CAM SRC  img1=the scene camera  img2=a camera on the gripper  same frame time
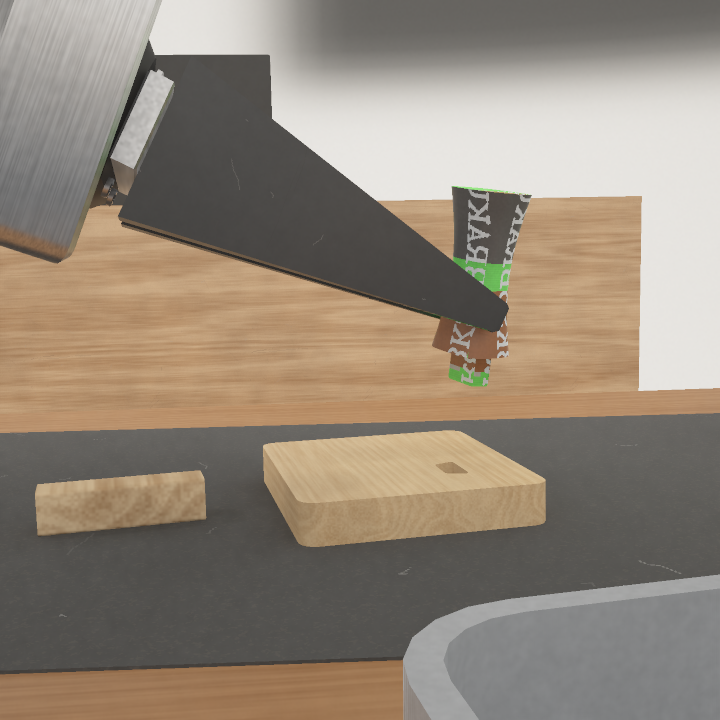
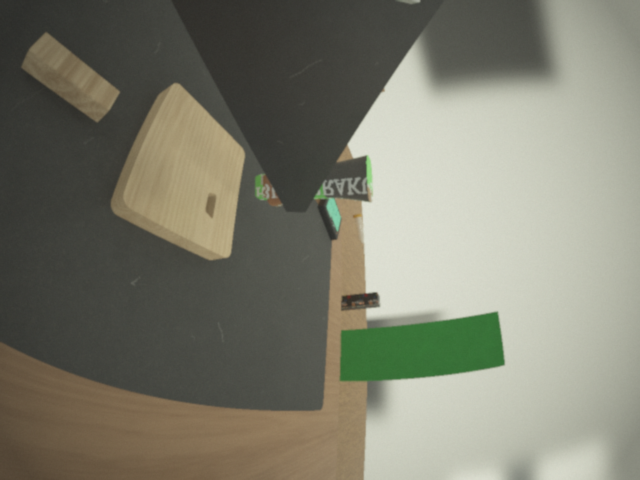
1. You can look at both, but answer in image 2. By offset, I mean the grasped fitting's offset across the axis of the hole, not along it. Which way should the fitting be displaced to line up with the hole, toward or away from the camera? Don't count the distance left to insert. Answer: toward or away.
toward

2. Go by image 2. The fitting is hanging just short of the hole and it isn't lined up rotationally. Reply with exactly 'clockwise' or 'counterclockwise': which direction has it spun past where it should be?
counterclockwise

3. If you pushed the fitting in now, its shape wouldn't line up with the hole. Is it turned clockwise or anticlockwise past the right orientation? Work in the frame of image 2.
It's turned anticlockwise past it.

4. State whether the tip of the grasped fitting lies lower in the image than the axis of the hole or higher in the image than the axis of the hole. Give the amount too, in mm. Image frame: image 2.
higher, 1 mm
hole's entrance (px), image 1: [450, 468]
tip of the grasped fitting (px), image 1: [465, 381]
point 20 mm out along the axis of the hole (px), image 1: [449, 397]
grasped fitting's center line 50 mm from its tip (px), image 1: [489, 205]
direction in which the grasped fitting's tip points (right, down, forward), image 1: [-0.10, 0.97, 0.23]
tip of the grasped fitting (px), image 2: [258, 186]
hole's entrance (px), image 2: [210, 204]
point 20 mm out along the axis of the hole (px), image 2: [242, 194]
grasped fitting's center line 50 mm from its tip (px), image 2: [360, 179]
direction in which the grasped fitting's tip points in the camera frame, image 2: [-0.95, 0.00, 0.30]
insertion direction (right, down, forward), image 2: [-0.93, 0.16, 0.34]
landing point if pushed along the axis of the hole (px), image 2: [222, 197]
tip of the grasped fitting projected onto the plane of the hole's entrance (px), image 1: [466, 459]

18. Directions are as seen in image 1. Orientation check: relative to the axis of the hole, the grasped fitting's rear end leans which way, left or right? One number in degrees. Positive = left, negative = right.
-8

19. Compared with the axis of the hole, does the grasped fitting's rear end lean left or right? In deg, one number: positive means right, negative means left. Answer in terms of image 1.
+8

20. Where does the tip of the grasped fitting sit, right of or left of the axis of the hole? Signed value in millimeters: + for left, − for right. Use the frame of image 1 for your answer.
-5

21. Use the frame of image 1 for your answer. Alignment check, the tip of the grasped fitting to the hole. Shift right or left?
left

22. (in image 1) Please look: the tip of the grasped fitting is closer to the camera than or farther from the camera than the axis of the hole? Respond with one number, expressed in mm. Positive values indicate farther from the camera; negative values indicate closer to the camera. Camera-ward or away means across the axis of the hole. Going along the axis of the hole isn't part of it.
+10

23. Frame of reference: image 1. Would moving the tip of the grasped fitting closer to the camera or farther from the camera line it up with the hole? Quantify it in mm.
closer, 10 mm
